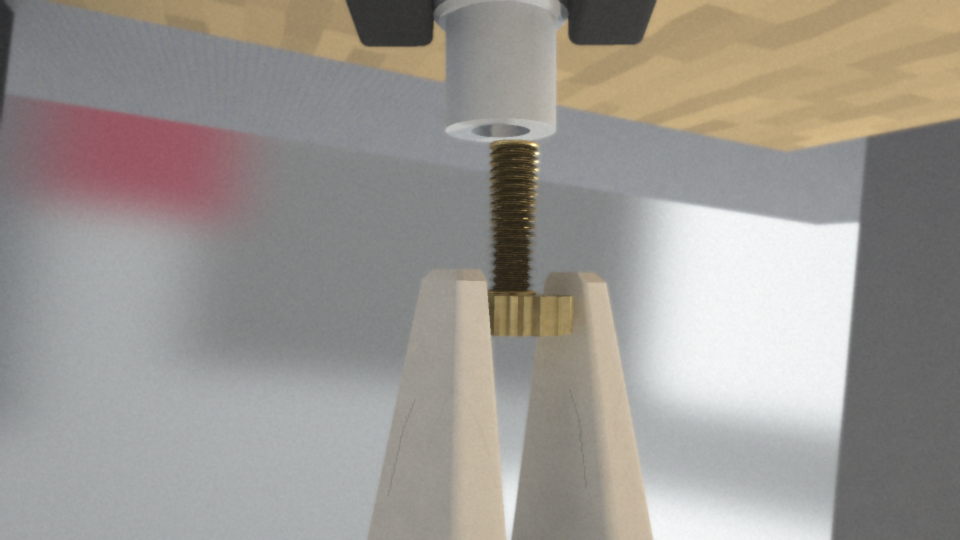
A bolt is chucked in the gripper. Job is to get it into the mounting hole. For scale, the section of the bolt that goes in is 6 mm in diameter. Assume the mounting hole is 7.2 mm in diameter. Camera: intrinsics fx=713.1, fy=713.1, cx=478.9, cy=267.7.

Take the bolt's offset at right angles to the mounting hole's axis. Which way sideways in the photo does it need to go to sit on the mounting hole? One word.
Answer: left
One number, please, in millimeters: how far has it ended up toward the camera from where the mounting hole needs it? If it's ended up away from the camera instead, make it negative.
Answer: +3.6 mm
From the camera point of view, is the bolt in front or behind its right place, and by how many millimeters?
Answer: In front, 3.6 mm
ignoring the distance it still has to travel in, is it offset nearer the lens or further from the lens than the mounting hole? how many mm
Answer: nearer the lens, 3.6 mm
